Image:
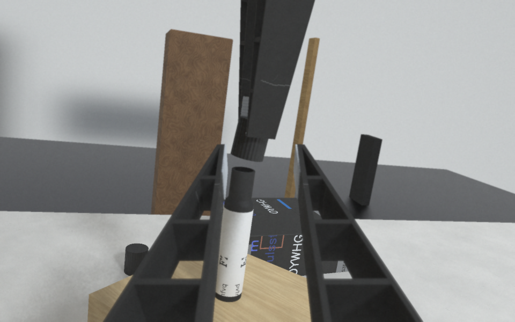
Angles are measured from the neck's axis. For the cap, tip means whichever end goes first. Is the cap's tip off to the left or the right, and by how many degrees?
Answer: The left, 6°

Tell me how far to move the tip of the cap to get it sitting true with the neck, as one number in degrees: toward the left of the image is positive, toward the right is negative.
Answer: -6°

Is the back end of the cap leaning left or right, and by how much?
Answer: Right, 6°
